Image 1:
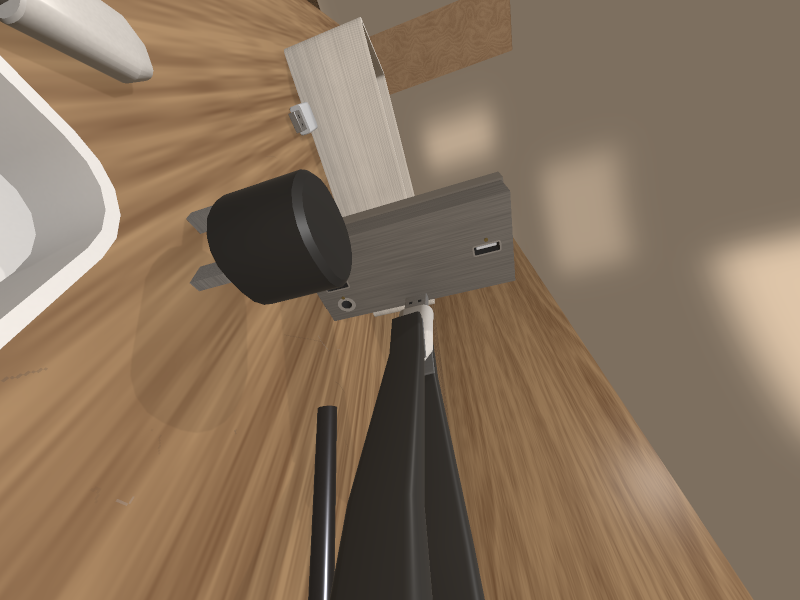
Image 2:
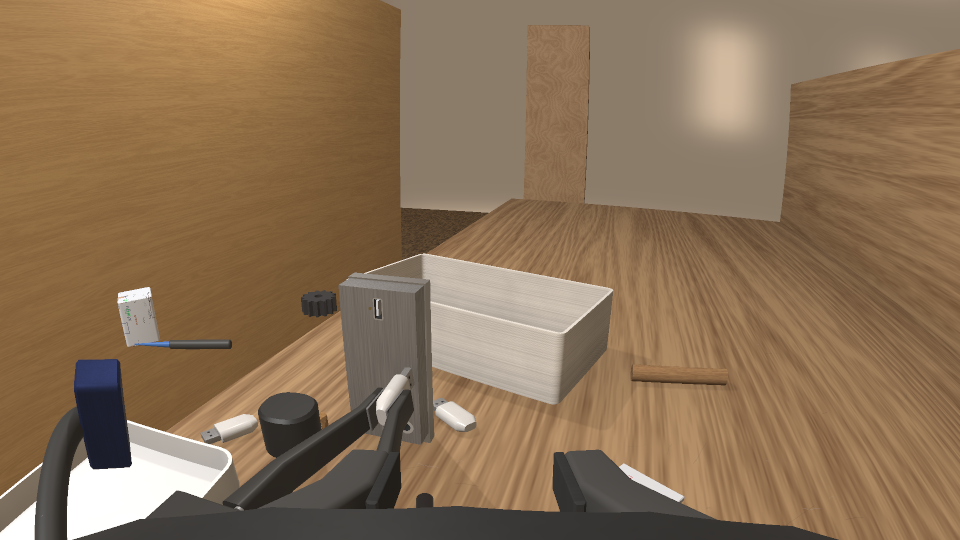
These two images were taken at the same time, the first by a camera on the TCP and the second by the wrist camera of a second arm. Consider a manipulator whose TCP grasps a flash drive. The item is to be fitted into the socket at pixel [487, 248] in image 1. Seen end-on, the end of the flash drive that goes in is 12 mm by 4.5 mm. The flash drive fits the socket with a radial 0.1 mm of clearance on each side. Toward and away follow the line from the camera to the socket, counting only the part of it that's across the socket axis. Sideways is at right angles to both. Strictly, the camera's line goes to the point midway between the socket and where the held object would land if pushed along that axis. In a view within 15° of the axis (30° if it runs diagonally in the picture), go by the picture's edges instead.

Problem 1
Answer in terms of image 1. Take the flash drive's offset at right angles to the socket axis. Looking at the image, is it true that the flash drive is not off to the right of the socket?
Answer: Yes

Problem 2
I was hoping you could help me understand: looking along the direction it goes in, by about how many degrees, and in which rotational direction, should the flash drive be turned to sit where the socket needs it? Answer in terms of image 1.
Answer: 5.8° clockwise

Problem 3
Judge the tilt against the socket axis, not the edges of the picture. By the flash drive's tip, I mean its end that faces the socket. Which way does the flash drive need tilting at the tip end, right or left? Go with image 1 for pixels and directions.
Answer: Left

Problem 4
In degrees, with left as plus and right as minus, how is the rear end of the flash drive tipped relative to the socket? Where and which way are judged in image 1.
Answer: +5.5°

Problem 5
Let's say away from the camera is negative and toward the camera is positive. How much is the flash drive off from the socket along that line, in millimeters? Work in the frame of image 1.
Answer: -19 mm

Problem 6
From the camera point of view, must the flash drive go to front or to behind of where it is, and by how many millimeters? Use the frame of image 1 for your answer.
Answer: To front, 19 mm

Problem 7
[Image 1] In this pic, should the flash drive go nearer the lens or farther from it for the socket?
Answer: Nearer
